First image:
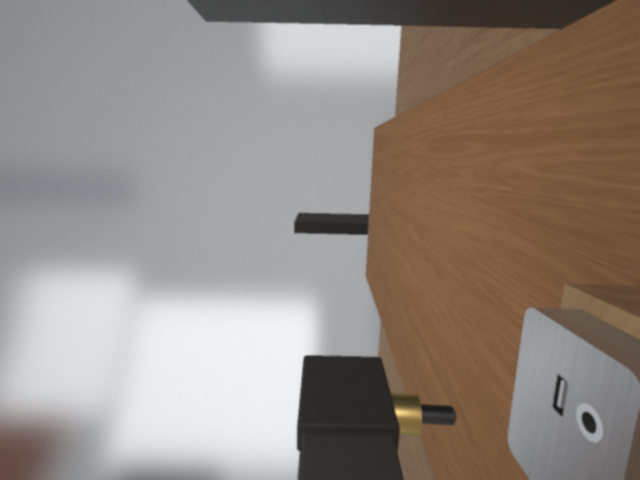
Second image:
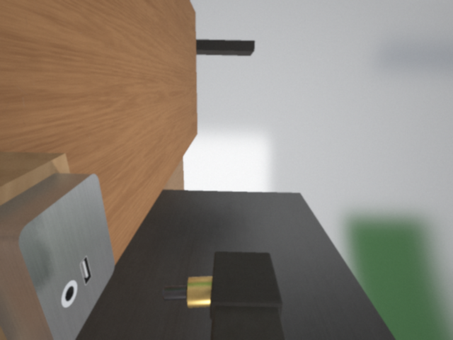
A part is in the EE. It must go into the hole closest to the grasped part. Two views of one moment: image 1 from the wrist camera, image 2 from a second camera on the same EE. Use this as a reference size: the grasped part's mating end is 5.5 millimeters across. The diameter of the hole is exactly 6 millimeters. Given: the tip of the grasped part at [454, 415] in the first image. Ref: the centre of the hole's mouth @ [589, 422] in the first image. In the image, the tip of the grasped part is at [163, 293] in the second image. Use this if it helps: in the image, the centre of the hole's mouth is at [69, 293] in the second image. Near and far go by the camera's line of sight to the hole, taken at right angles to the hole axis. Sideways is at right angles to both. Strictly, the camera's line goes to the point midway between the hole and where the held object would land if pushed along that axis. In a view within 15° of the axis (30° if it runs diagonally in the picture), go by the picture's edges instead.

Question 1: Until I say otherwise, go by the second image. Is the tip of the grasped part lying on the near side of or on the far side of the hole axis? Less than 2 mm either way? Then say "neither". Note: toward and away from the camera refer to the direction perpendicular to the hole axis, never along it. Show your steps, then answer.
The second image: tip at [163, 293], hole at [69, 293]
The first image: tip at [454, 415], hole at [589, 422]
Let g be the gap along the axis, d the offset away from the second image's camera, and s the offset downward in the second image
s ≈ -1.0 mm
In the second image it looks 35.2 mm out along the axis: 0.87 g + 0.49 d = 35.2
In the first image it looks -0.9 mm across the axis (down is positive): -1.0 d - 0.05 s = -0.9
Solving: g = 39.9 mm, d = 1.0 mm
=> neither

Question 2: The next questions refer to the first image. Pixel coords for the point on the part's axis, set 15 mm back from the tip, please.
[404, 412]

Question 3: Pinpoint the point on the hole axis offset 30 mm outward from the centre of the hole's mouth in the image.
[488, 419]

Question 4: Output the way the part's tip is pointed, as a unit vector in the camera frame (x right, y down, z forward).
[1.00, 0.01, -0.08]

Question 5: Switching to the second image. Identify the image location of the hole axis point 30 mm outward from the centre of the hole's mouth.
[139, 295]

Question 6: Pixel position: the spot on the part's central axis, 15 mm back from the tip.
[198, 291]

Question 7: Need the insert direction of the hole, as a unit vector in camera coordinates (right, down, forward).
[-1.00, -0.02, 0.00]

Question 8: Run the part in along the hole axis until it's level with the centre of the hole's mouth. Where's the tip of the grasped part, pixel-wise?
[71, 291]

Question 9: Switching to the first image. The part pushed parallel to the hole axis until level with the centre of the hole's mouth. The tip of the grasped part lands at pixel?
[585, 418]
